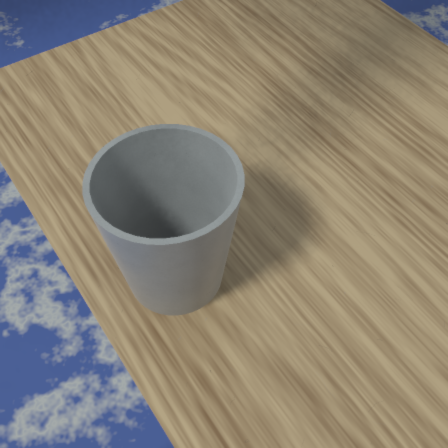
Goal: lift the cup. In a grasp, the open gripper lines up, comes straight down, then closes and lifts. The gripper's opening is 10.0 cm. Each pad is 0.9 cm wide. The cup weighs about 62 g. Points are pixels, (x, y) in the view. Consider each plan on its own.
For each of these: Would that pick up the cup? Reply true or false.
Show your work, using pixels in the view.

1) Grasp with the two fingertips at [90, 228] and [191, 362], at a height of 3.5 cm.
Way in: clear.
The fingers overlap it by 4.9 cm from their tips.
They meet a corner or a slope.
That's too steep for friction to hold.
Answer: false

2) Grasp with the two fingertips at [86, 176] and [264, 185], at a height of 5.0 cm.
Way in: clear.
The fingers overlap it by 3.4 cm from their tips.
They meet a corner or a slope.
That's too steep for friction to hold.
Answer: false

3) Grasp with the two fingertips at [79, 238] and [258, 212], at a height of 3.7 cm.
Way in: clear.
The fingers overlap it by 4.7 cm from their tips.
Width at the pads: 7.7 cm
Once gripped, the pads press on it head-on.
Weight: about 62 g
Center of mass: [170, 234], 0.9 cm horizontally from the middle of where it's gripped
The pads can hold that.
Answer: true

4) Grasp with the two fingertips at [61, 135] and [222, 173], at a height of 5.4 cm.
Way in: a finger hits the cup at [220, 139].
Answer: false

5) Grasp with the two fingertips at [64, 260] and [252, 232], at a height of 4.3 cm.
Way in: clear.
The fingers overlap it by 4.1 cm from their tips.
Width at the pads: 7.7 cm
Once gripped, the pads press on it head-on.
Weight: about 62 g
Center of mass: [170, 234], 0.9 cm horizontally from the middle of where it's gripped
The pads can hold that.
Answer: true

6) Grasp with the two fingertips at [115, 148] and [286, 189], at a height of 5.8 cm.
Way in: clear.
The fingers overlap it by 2.7 cm from their tips.
They meet a corner or a slope.
That's too steep for friction to hold.
Answer: false
